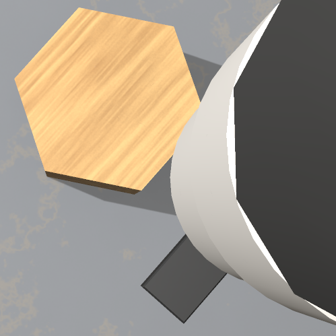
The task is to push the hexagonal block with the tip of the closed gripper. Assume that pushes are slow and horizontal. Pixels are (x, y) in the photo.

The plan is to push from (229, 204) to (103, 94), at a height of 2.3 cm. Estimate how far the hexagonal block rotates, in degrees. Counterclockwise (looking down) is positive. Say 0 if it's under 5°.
0
